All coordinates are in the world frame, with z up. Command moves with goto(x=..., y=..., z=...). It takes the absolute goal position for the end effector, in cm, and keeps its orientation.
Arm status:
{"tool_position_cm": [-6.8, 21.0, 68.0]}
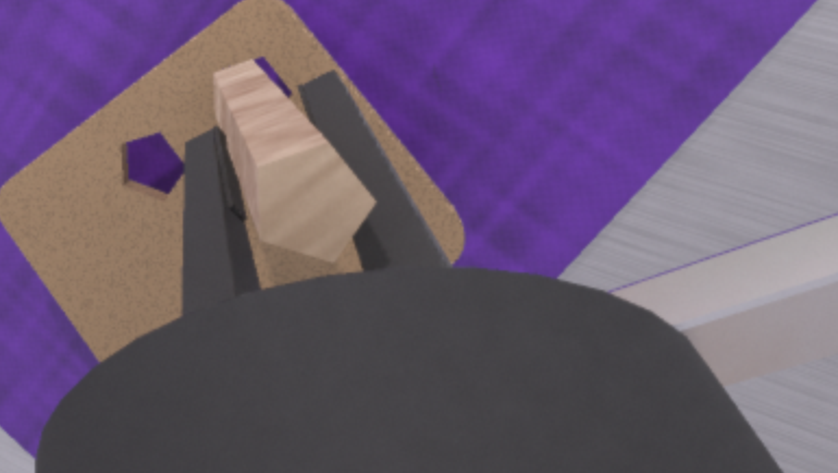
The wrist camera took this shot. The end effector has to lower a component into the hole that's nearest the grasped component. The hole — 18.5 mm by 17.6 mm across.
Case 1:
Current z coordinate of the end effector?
68.0 cm
